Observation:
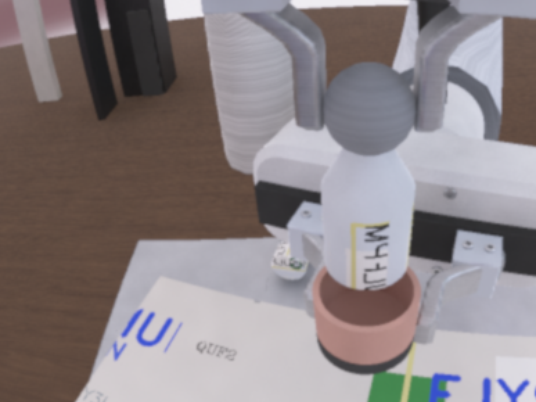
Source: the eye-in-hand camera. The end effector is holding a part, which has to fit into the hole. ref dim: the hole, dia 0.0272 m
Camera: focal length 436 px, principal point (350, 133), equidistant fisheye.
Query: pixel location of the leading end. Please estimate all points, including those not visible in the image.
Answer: (366, 260)
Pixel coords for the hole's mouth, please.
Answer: (366, 288)
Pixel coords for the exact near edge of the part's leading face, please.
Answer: (365, 289)
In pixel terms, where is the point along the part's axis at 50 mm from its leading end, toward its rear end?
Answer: (369, 101)
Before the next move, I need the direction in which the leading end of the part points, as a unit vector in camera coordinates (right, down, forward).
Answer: [0.01, 0.88, 0.47]
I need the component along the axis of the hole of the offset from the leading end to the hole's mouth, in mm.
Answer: 4.9 mm
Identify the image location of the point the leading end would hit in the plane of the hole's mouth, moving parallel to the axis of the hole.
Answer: (366, 272)
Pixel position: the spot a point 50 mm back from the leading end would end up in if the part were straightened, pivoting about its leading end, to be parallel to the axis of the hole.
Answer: (369, 101)
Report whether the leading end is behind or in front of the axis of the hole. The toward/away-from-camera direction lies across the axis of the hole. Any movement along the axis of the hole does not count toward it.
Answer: Behind
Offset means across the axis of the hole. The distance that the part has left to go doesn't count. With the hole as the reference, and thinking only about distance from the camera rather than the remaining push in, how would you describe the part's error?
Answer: Further from the camera than the target
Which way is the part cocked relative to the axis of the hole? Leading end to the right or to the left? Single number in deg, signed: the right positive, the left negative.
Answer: 0
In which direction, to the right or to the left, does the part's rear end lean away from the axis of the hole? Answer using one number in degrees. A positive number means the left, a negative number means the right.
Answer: 0
